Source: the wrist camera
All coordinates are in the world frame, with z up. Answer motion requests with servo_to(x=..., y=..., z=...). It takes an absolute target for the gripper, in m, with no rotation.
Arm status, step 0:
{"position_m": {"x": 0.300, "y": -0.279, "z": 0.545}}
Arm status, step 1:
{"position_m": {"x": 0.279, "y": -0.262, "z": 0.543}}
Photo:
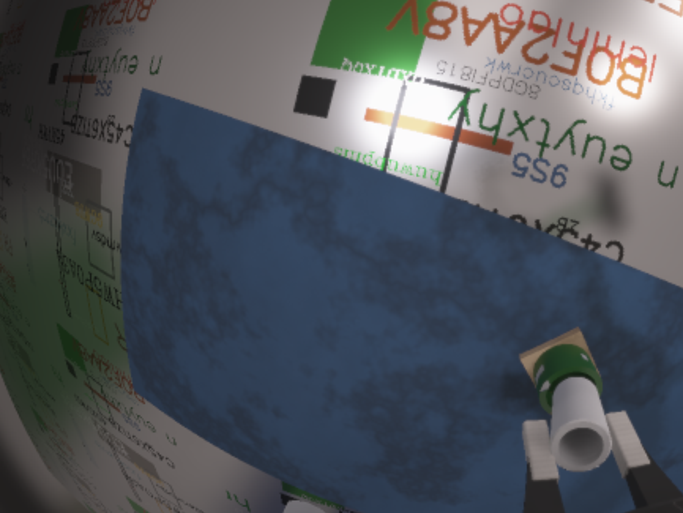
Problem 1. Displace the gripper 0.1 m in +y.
servo_to(x=0.279, y=-0.162, z=0.543)
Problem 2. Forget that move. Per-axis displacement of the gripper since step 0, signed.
{"x": -0.021, "y": 0.017, "z": -0.002}
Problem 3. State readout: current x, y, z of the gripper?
{"x": 0.279, "y": -0.262, "z": 0.543}
